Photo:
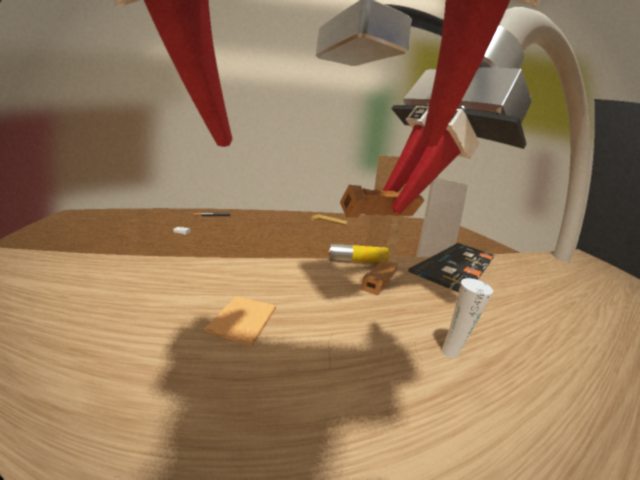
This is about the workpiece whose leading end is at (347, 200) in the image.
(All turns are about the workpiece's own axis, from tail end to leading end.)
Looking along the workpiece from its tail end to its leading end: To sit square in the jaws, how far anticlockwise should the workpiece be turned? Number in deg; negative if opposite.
-27

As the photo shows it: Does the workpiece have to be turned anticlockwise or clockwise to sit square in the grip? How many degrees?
27 degrees anticlockwise

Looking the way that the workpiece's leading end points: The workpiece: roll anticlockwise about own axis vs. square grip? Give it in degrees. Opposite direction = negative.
27
